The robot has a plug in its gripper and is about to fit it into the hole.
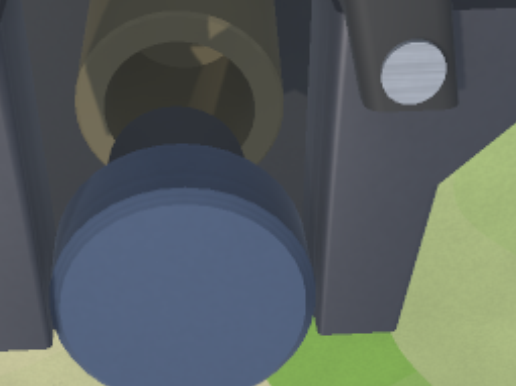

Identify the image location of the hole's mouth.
x=179, y=111
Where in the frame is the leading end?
x=176, y=170
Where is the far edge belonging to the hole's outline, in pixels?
x=177, y=173
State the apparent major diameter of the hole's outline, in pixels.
151
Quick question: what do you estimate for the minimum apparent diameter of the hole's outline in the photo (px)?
131
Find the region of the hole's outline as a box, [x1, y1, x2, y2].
[104, 41, 254, 173]
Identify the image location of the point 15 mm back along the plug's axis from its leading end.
x=180, y=246
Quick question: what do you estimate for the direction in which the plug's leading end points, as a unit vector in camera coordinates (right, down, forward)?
[-0.06, -0.65, 0.75]
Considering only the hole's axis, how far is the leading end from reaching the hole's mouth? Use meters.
0.011 m
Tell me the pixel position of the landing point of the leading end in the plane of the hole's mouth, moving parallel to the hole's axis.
x=178, y=111
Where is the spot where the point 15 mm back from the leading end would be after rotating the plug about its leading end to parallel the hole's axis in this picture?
x=173, y=262
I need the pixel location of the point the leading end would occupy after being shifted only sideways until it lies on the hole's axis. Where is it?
x=177, y=170
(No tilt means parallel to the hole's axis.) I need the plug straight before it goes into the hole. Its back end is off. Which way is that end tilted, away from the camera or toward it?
Toward the camera.
